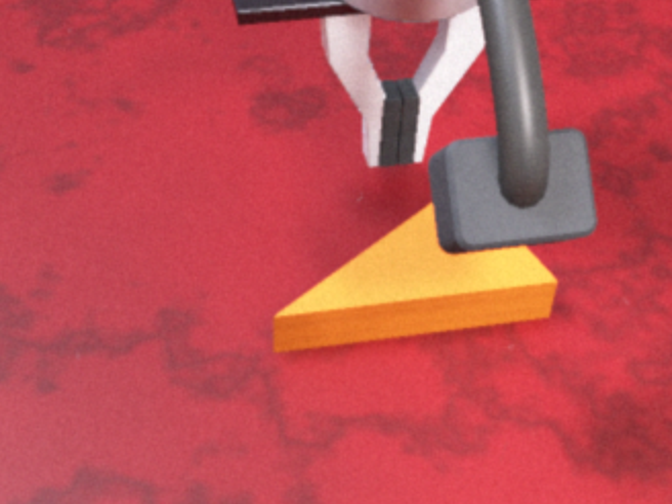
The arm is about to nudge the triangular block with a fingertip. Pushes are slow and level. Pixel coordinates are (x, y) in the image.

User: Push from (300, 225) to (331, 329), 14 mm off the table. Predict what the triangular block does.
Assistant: It slides, and turns counterclockwise by about 25° (seen from above).
